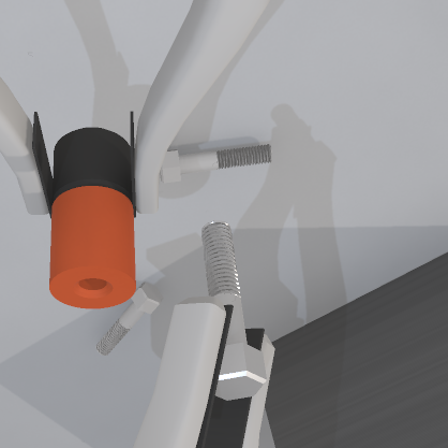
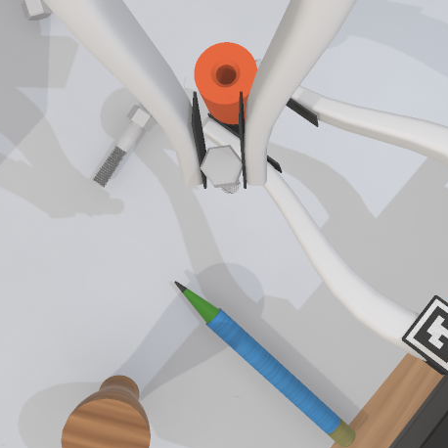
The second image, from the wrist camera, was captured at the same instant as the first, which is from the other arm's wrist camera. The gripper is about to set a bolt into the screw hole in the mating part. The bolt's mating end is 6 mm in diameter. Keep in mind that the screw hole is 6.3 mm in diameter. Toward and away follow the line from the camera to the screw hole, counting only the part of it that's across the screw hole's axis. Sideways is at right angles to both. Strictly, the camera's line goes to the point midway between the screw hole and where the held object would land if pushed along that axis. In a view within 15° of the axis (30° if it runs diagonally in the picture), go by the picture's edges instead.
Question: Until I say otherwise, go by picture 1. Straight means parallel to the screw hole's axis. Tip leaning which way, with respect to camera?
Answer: Away from the camera.

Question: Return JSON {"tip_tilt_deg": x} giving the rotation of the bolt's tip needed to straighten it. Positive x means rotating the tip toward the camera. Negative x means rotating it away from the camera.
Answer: {"tip_tilt_deg": 5}

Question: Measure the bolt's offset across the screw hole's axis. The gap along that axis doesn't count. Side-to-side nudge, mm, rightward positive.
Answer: -26.3 mm

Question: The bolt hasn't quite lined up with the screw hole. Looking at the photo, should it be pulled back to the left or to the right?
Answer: It should be pulled back to the left.

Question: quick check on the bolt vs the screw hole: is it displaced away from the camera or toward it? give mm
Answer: toward the camera, 21.8 mm

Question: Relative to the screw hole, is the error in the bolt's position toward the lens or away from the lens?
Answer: Toward the lens
